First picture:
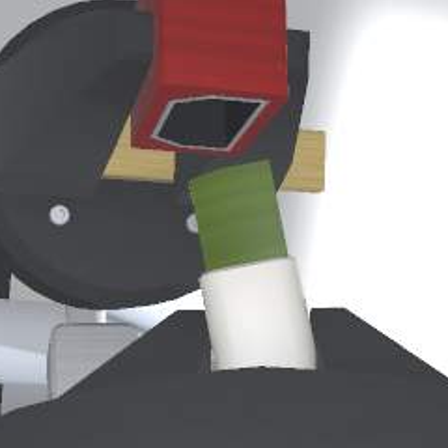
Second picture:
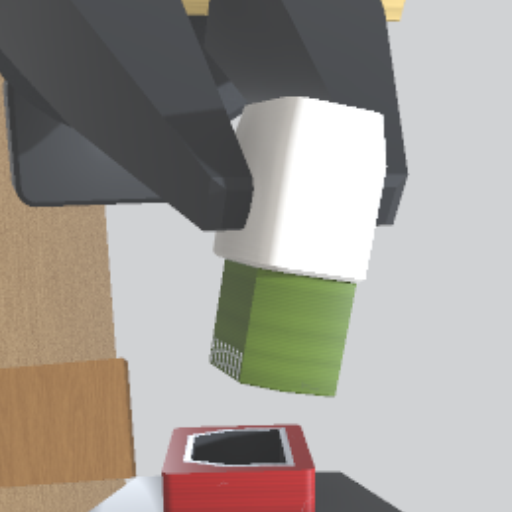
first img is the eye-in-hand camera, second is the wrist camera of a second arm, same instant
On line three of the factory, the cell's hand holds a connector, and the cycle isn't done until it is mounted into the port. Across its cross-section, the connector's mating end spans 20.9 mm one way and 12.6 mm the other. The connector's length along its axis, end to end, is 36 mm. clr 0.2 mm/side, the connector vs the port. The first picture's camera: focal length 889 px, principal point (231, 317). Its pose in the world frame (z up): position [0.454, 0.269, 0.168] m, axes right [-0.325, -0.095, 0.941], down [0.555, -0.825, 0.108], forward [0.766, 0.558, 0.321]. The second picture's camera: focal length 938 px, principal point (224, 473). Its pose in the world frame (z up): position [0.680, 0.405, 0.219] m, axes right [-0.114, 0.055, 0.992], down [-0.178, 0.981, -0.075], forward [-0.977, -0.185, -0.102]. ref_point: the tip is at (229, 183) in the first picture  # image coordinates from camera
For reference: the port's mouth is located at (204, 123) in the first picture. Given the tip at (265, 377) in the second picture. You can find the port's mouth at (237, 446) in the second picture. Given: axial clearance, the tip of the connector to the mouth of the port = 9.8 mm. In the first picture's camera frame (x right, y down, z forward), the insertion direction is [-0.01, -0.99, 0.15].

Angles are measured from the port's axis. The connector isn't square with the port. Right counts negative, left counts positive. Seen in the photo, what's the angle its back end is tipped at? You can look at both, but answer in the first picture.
-10°
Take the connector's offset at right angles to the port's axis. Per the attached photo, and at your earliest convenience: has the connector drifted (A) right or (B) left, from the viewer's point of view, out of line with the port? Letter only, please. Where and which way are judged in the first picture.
A
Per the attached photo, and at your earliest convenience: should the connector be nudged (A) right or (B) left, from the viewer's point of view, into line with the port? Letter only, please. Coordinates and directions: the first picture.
B
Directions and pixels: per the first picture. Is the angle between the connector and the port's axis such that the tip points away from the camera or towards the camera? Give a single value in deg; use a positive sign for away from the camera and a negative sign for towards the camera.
-3
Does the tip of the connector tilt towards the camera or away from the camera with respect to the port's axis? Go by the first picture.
Towards
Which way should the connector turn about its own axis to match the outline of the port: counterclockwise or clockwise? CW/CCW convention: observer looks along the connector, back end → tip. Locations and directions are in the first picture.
Clockwise
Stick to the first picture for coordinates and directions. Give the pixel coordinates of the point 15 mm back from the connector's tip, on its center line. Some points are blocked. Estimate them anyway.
(247, 273)
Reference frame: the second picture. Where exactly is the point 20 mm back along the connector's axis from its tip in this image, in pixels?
(289, 233)
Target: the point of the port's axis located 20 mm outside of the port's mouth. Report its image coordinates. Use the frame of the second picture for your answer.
(233, 305)
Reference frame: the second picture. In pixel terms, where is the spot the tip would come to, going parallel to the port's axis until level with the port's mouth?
(266, 445)
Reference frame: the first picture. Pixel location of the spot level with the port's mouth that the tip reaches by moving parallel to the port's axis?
(229, 125)
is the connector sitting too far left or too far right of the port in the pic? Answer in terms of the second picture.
too far right
